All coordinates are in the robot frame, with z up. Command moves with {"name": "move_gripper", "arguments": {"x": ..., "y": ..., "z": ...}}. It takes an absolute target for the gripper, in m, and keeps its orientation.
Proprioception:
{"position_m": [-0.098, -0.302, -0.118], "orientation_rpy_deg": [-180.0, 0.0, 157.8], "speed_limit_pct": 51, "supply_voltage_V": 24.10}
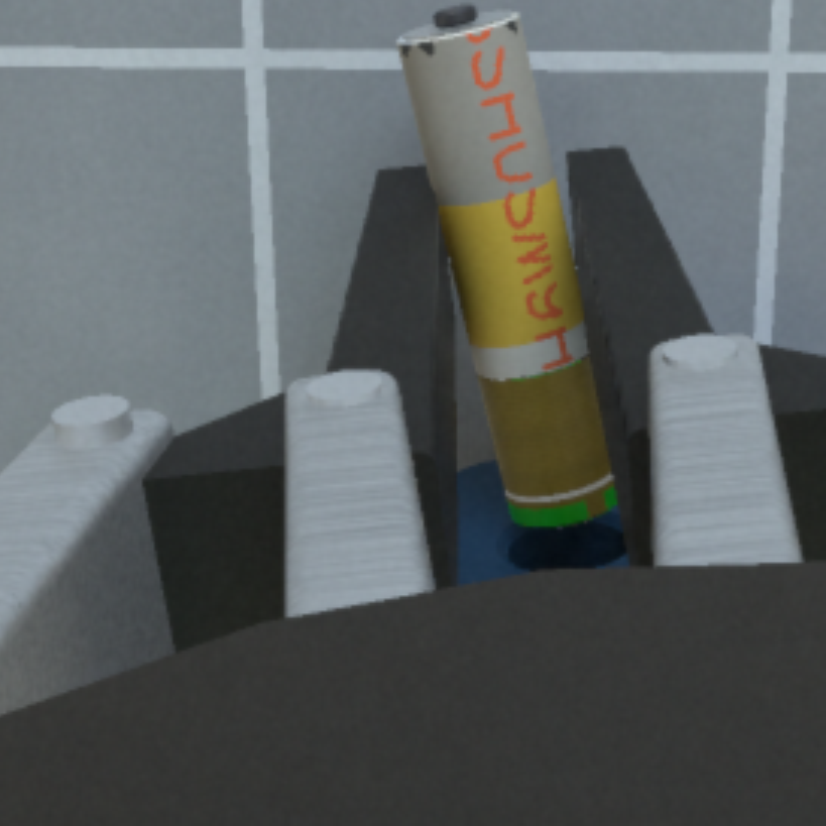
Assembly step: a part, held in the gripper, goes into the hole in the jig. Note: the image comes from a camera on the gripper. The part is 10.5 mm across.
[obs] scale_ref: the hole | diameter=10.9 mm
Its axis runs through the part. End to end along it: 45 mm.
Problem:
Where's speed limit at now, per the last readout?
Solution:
51%
